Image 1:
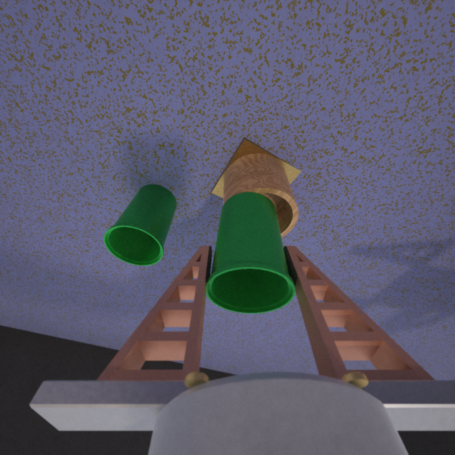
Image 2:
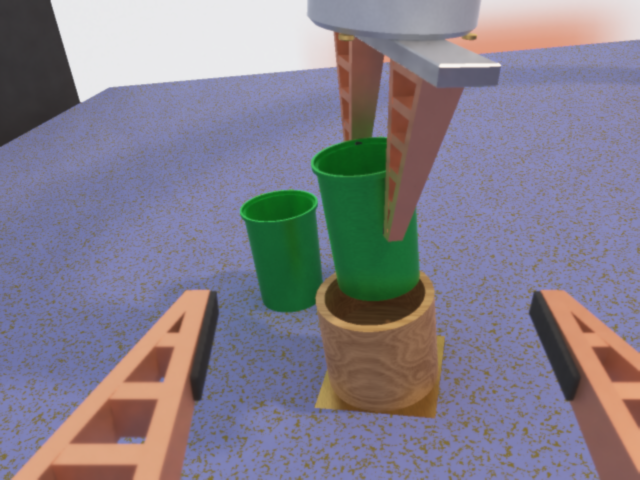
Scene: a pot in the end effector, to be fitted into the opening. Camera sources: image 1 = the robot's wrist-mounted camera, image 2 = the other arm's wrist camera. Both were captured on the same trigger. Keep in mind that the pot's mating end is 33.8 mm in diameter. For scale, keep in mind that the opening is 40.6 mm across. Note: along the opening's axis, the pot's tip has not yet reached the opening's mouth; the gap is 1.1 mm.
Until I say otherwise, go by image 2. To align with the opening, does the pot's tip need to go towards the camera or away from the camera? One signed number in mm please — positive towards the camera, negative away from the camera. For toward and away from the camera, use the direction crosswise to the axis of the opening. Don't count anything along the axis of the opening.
9.0

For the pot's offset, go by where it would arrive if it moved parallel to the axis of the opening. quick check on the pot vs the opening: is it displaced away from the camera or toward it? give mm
away from the camera, 9.0 mm

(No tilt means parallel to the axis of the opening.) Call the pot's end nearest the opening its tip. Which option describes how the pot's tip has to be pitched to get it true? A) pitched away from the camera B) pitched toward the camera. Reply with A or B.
A

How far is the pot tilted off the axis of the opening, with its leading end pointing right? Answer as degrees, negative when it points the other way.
1

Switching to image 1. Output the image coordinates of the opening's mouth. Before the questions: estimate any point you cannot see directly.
[260, 219]

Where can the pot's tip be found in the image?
[248, 214]

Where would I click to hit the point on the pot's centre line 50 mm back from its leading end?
[249, 285]

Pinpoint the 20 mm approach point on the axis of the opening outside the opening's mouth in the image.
[263, 242]

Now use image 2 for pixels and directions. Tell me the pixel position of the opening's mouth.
[374, 293]

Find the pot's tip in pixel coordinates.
[378, 277]

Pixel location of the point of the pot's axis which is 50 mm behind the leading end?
[364, 165]

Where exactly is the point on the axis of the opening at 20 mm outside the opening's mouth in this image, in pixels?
[369, 251]

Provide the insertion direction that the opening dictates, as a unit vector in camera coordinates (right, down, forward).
[0.14, 0.85, 0.51]

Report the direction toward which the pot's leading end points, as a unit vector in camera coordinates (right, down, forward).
[0.15, 0.87, 0.46]

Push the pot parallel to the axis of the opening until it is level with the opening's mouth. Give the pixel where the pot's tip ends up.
[378, 279]

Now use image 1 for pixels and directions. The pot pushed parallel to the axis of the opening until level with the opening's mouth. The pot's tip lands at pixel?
[248, 213]

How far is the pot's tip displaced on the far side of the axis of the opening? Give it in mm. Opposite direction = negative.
-6.1

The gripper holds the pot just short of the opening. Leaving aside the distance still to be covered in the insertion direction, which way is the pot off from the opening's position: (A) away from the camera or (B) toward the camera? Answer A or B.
B
